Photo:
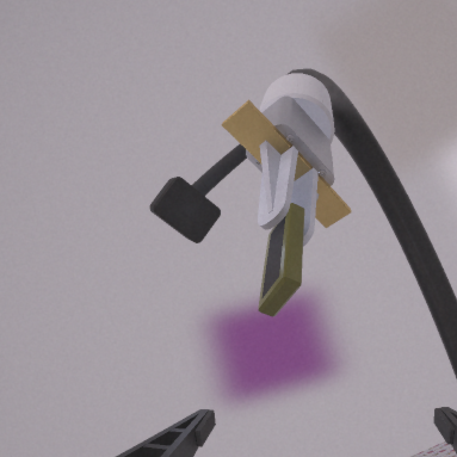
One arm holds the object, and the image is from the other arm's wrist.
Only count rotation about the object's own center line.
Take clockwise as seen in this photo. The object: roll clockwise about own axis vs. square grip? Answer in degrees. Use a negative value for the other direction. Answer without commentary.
-20
